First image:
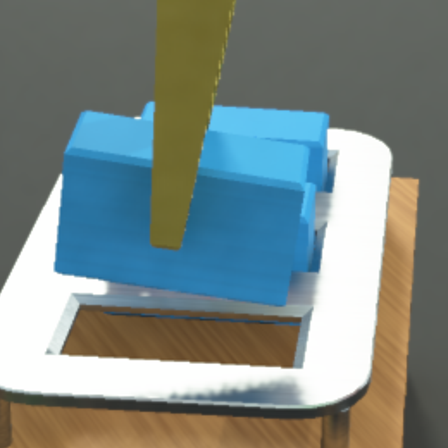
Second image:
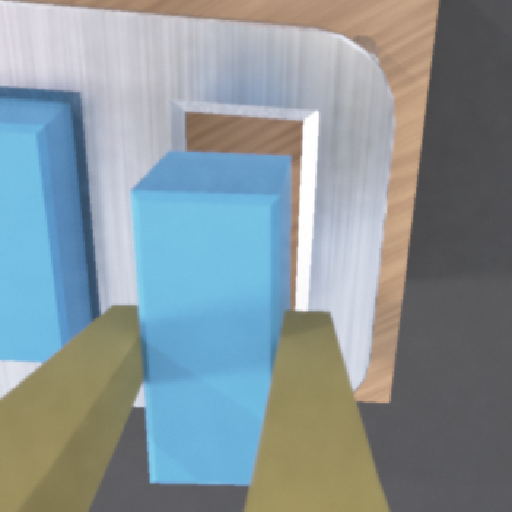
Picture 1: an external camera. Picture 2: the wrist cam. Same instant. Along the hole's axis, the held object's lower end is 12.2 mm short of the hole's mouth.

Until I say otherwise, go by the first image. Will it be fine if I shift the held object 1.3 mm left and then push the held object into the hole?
No. That move goes the wrong way. Tilt the held object's back end 7° left, pivoting on its leading end. Turn it 2° clockwise, as seen from its back end. Shift the held object 1.3 mm right. Then slide it straight in.
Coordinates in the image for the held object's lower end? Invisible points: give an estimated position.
(175,269)
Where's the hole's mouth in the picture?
(183,329)
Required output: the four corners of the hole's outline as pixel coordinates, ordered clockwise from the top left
(79,298), (302,311), (292,362), (57,349)
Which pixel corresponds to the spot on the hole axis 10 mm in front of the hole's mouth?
(183,281)
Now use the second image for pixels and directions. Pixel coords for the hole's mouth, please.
(242,241)
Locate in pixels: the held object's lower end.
(233,283)
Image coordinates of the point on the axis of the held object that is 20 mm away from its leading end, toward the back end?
(214,338)
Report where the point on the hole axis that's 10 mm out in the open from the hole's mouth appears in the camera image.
(235,269)
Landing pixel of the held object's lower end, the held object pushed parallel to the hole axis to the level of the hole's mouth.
(242,248)
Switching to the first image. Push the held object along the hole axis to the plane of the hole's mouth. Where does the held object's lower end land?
(176,329)
